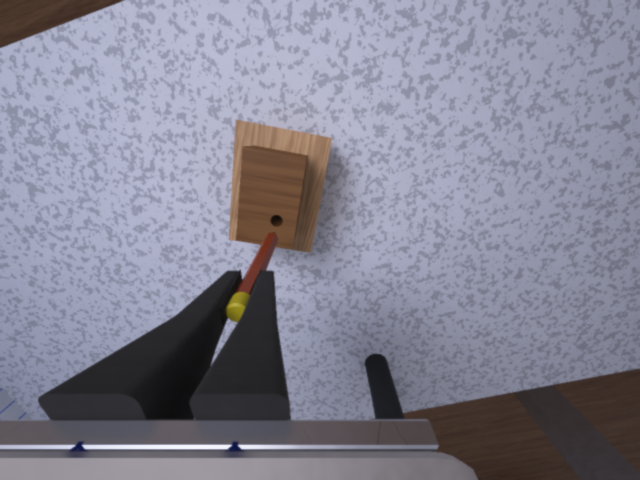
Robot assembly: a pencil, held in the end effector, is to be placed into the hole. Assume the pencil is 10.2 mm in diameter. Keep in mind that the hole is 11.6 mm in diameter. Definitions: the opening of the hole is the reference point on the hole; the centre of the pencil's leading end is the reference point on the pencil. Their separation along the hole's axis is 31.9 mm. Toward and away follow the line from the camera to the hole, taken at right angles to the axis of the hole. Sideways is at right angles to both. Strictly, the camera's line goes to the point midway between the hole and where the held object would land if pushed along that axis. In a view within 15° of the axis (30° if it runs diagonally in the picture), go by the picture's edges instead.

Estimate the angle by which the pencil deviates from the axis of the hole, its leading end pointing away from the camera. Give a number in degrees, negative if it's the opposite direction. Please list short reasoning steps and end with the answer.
If it were straight, the pencil would be seen about 22° from end-on
It's seen about 22° from end-on
Its rear end leans 22 - 22 = 0°
Answer: 0
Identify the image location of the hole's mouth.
[276, 220]
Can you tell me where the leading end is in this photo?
[274, 232]
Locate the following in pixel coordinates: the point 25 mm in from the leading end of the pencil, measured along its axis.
[269, 244]
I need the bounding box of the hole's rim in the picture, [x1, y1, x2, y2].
[270, 214, 282, 226]
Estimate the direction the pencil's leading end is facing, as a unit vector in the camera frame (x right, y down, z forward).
[0.00, -0.35, 0.94]
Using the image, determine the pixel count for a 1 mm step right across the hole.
1.1
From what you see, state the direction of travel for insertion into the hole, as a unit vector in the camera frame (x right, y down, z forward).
[0.00, -0.35, 0.94]
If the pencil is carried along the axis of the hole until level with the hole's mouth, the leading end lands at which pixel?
[279, 221]
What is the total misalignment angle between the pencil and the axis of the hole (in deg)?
0
